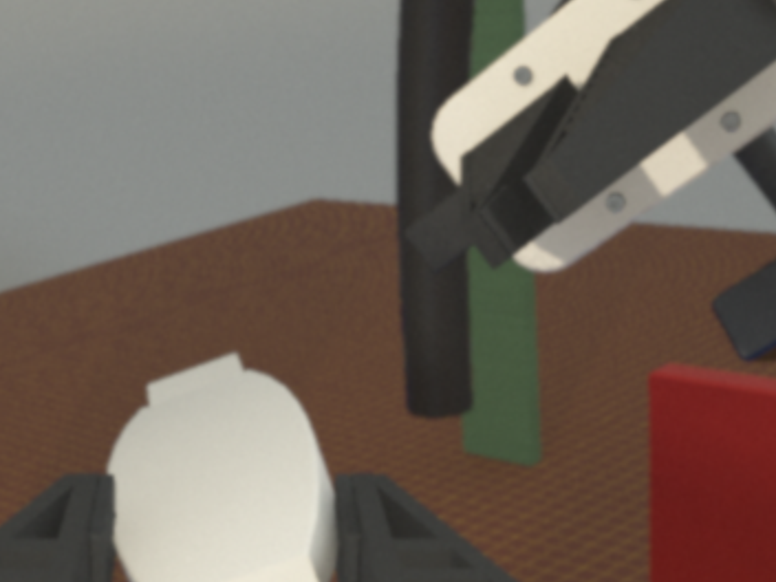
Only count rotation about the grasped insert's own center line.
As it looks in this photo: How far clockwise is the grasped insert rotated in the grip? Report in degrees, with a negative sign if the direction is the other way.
-19
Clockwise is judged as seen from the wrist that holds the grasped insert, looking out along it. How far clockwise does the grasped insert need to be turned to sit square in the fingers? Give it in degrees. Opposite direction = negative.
19
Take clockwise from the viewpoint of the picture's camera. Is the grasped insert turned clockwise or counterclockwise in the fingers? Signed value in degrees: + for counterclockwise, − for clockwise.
19
